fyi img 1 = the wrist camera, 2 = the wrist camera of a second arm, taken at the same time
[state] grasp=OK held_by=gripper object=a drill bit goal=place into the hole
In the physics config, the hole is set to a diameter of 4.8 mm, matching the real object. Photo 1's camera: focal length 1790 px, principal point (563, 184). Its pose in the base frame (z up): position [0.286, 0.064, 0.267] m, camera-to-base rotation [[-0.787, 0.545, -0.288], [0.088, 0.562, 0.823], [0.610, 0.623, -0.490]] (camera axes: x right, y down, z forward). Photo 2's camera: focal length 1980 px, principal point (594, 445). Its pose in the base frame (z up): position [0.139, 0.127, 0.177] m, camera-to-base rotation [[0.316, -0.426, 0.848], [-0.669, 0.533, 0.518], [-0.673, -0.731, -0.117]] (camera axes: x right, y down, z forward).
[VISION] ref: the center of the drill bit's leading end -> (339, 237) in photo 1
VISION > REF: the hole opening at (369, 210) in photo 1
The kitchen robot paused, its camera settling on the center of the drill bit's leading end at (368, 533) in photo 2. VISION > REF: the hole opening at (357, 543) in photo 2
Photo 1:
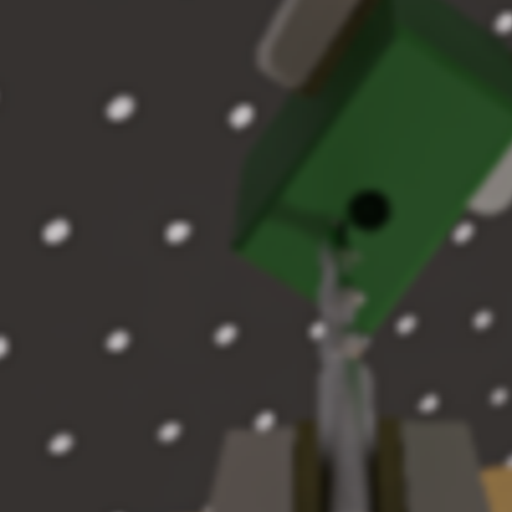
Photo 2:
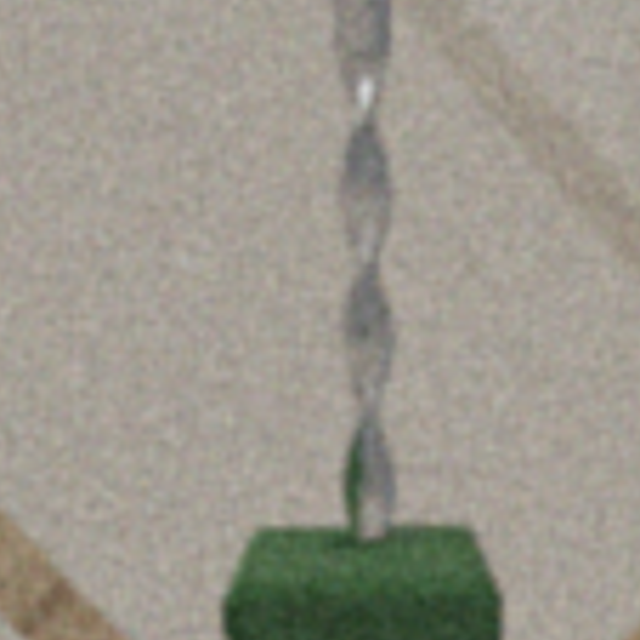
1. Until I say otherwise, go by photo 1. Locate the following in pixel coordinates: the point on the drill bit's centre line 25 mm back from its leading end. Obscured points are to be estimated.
(343, 335)

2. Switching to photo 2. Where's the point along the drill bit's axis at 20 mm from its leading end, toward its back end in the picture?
(365, 256)

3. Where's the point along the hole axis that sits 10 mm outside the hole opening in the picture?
(356, 401)

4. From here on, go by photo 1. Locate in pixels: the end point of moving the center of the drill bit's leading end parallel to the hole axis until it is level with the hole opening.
(339, 237)

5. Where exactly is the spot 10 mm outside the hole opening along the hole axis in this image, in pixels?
(371, 245)

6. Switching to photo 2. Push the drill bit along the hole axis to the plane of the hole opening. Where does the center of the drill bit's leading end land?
(368, 536)

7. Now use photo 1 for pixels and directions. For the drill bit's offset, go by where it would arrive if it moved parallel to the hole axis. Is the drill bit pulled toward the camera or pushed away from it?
pushed

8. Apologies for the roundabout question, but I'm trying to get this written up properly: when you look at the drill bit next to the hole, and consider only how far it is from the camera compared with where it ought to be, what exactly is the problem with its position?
It's too far from the camera

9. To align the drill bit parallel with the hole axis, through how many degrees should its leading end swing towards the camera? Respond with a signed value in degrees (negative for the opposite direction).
0

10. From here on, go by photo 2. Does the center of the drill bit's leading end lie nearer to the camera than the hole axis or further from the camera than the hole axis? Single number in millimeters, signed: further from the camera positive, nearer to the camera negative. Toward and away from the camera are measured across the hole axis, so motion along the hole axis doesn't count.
4

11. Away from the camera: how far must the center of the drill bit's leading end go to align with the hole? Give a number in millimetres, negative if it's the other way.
-4

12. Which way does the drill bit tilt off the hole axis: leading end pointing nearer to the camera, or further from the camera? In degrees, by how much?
0°
